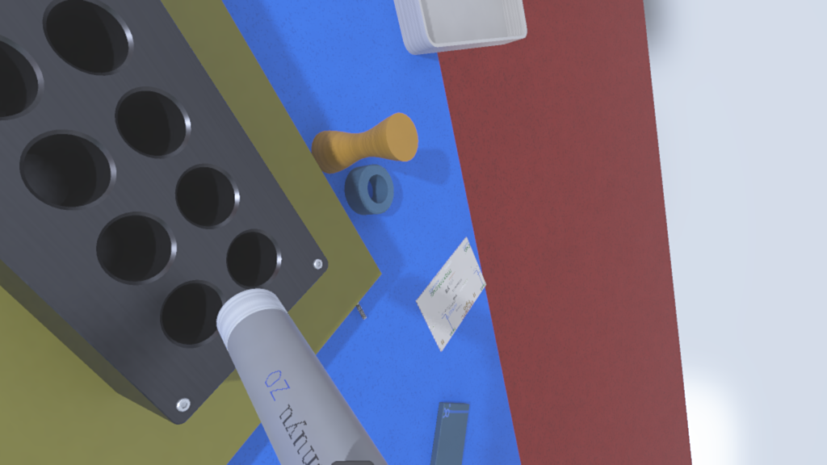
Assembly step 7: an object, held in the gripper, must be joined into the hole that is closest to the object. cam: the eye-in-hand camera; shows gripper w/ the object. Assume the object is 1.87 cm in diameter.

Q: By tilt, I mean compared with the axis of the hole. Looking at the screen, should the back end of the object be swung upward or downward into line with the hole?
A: upward
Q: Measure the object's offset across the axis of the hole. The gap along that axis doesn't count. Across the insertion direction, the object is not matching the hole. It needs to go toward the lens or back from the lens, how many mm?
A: Toward the lens, 2.1 mm.
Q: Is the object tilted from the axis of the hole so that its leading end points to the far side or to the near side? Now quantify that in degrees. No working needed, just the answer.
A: 1° to the far side
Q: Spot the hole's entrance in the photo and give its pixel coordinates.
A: (195, 313)
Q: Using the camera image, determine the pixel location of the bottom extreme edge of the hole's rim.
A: (187, 344)
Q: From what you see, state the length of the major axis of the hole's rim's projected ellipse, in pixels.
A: 65
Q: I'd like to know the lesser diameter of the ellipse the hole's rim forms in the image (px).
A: 58
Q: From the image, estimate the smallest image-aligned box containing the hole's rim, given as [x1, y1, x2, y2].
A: [163, 283, 224, 344]
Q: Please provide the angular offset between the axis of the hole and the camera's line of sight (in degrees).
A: 26
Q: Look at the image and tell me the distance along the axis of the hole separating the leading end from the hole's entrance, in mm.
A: 27.8
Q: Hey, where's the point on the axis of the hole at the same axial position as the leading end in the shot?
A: (239, 321)
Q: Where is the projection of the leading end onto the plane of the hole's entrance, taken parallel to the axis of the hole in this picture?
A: (203, 306)
